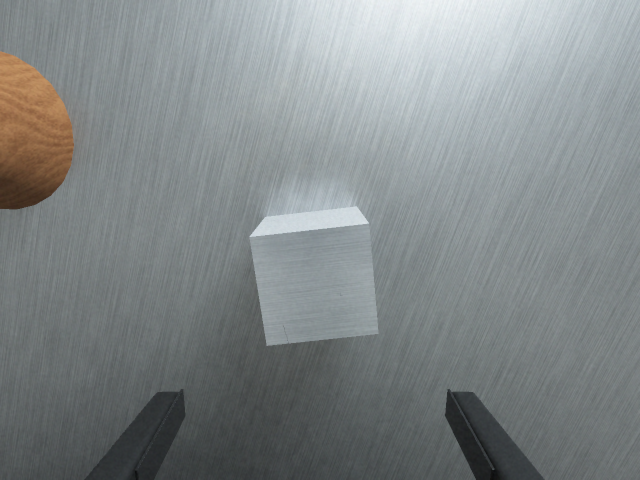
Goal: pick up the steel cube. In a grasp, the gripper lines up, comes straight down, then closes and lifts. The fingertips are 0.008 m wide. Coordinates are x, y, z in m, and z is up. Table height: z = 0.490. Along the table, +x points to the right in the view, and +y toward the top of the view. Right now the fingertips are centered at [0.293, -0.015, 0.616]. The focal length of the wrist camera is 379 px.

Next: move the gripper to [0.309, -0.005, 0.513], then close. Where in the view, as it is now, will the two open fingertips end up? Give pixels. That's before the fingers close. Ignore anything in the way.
[280, 258] and [413, 259]

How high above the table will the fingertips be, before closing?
0.023 m

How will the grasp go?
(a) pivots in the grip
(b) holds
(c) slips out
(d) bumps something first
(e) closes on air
d

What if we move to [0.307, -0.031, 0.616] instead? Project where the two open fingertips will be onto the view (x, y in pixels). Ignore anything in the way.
[238, 453] and [490, 453]

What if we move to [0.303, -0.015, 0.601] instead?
[233, 369] and [460, 369]

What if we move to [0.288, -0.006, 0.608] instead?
[174, 354] and [421, 354]

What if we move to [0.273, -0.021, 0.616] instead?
[110, 421] and [369, 421]

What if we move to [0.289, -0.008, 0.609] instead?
[174, 362] and [423, 362]

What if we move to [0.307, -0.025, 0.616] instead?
[237, 433] and [492, 433]

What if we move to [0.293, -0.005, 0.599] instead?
[200, 337] and [430, 337]
